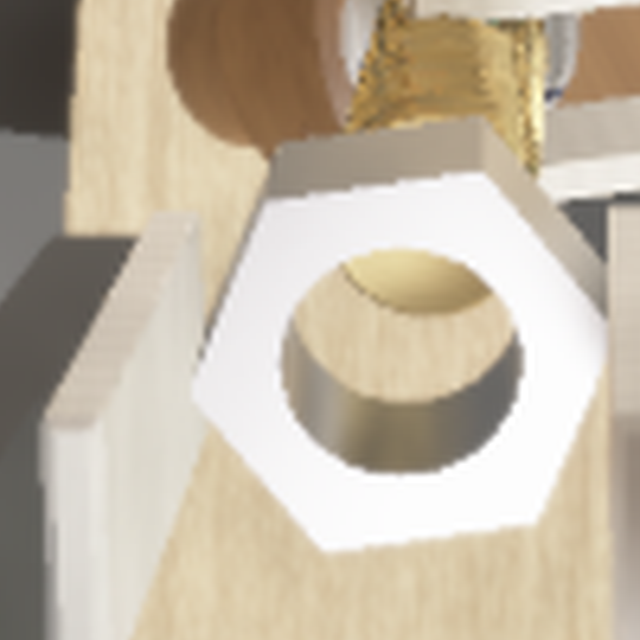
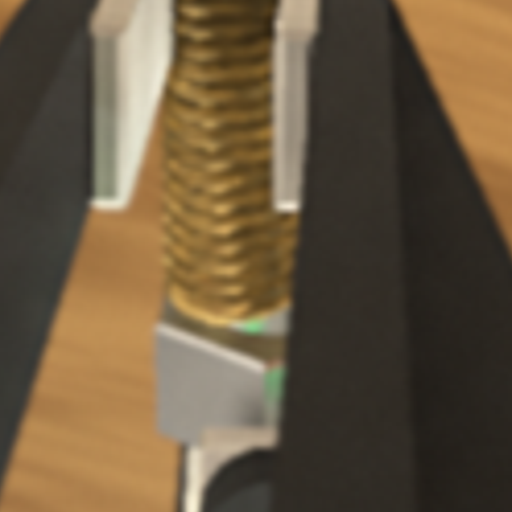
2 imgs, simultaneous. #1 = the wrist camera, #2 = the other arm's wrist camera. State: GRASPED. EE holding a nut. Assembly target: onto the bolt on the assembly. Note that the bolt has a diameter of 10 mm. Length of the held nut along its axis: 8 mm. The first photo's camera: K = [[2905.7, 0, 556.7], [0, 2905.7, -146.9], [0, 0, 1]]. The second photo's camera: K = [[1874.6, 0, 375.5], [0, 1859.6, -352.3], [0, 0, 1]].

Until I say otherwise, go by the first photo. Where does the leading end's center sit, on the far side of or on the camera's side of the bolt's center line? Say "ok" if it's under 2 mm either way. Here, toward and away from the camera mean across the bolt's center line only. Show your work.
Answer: The first photo: leading end at (406,293), bolt at (429,220)
The second photo: leading end at (275,291), bolt at (234,285)
Let g be the gap along the axis, d the offset away from the first photo's camera, and s the offset to the right in the first photo
s ≈ -0.5 mm
In the first photo it looks 3.4 mm out along the axis: 0.33 g + 0.94 d + 0.01 s = 3.4
In the second photo it looks 0.5 mm out along the axis: 0.83 g - 0.11 d + 0.55 s = 0.5
Solving: g = 1.4 mm, d = 3.1 mm
Answer: far side
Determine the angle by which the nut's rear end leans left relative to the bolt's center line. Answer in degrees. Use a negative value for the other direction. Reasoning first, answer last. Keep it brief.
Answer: Leading end at (406,293)
10 mm back along its center line: (401,377)
If it were straight, that would be at (391,377)
The difference has a component of 9.9 px right
At about 23.64 px/mm, that's 9.9 / 23.64 = 0.4 mm
Its rear end leans asin(0.4 / 10) = 2° that way, so its leading end points left
Answer: -2
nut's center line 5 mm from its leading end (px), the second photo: (275,352)
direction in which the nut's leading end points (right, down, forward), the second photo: [0.01, -0.97, -0.22]
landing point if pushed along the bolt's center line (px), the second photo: (275,274)
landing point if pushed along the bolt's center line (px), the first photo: (408,283)
